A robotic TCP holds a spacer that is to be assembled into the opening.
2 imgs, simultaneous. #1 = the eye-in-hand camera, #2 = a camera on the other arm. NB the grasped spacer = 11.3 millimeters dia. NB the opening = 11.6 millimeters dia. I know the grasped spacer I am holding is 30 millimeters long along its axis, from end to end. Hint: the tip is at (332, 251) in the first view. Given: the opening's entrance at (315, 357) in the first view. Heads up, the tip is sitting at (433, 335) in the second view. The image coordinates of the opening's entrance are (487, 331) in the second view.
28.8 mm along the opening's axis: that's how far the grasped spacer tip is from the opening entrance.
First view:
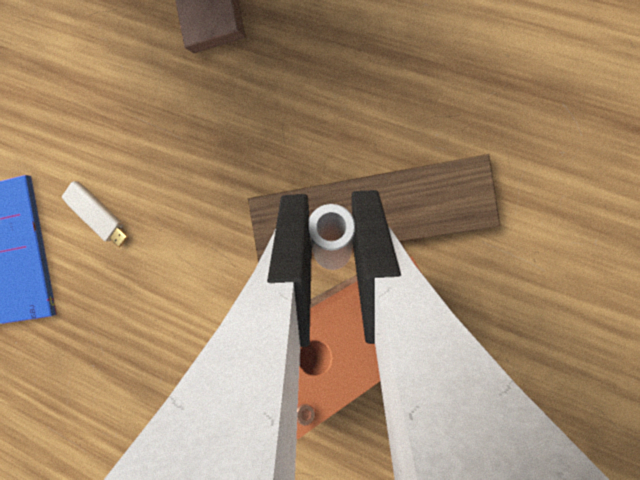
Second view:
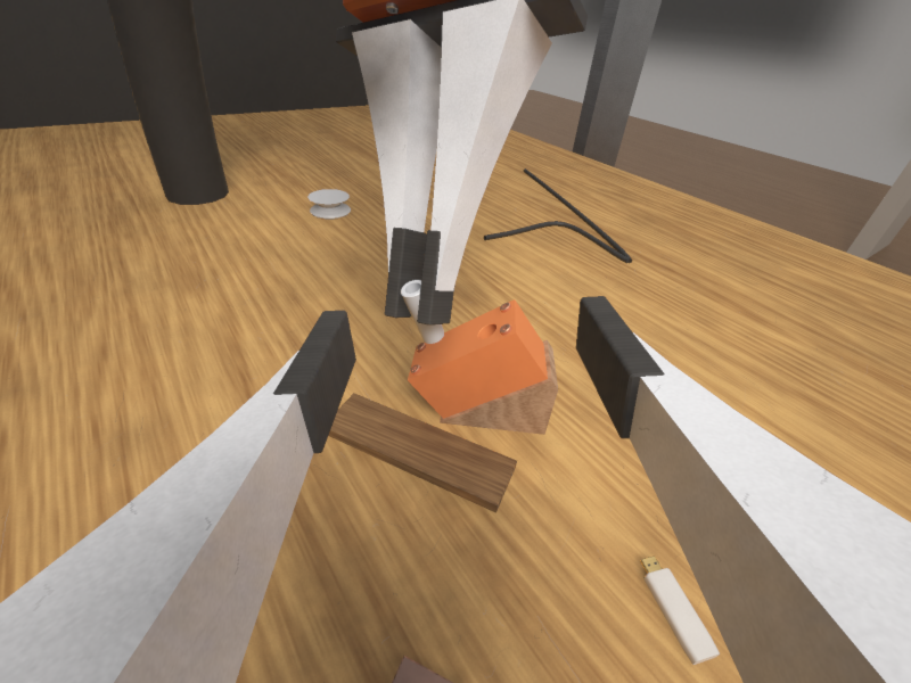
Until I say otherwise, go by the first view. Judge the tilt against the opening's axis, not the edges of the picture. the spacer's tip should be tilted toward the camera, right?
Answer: yes
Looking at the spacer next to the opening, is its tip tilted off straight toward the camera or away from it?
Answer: Its tip is tilted off away from the camera.
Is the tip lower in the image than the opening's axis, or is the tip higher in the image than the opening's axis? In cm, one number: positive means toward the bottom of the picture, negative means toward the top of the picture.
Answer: -3.06
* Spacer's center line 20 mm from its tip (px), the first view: (331, 236)
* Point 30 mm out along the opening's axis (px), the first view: (347, 357)
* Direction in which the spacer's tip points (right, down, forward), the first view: [0.03, 0.23, 0.97]
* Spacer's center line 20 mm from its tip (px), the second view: (420, 305)
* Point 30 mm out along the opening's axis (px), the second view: (457, 291)
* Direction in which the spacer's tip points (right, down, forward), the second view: [0.26, 0.67, 0.70]
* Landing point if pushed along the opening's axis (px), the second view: (464, 373)
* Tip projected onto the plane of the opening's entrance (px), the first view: (305, 268)
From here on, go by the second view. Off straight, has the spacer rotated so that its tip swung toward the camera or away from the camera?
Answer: Away from the camera
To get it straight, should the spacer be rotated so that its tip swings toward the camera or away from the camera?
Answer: Toward the camera
